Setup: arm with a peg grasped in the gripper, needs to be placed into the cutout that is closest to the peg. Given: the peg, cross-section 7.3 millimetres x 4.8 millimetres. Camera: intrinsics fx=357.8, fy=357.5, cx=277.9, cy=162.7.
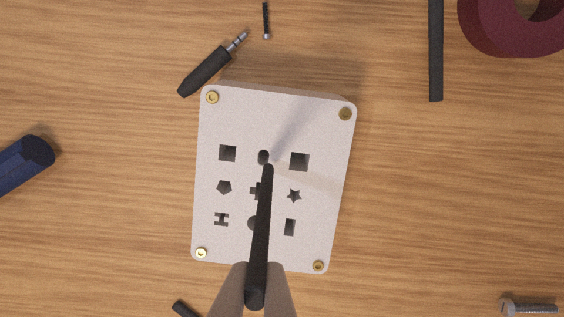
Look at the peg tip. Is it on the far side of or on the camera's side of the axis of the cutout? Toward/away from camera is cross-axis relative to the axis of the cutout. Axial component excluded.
far side
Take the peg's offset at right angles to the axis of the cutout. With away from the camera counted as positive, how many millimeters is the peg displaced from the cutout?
2.9 mm
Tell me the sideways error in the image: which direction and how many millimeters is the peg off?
Right, 3.1 mm
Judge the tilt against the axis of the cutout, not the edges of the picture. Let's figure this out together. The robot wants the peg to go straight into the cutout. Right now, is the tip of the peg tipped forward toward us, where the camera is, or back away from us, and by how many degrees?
Forward toward us, 3 degrees.
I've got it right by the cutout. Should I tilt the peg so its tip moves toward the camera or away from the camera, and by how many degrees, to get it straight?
Tip away from the camera, 3°
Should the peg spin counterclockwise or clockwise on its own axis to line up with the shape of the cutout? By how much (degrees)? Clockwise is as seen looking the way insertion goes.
7° clockwise
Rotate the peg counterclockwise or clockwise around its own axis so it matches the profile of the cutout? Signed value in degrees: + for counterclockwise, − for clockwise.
-7
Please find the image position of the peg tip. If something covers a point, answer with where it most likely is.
[268, 170]
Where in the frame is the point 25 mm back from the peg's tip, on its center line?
[265, 193]
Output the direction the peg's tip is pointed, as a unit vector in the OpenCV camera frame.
[0.01, -0.33, 0.94]
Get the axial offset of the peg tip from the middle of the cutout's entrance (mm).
9.5
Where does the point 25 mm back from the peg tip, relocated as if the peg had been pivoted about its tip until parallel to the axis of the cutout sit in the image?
[266, 190]
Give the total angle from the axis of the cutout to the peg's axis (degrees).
3
